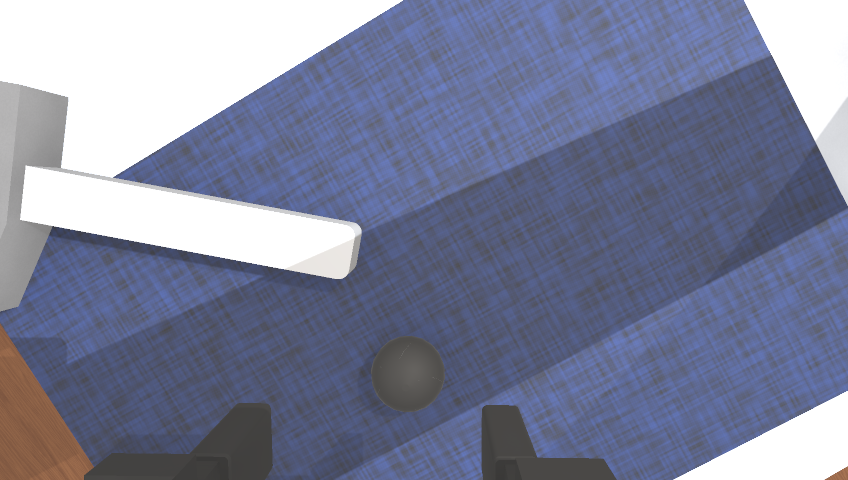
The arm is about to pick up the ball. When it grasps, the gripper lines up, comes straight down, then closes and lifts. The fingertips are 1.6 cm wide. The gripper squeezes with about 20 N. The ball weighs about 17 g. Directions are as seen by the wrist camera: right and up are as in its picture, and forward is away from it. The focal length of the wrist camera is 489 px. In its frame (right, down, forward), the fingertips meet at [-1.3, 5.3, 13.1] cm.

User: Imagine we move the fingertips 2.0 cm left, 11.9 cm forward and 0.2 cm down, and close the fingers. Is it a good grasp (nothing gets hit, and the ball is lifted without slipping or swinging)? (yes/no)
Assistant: no

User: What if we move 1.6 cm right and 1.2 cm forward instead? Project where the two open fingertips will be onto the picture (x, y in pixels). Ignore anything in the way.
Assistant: [339, 419] and [530, 421]
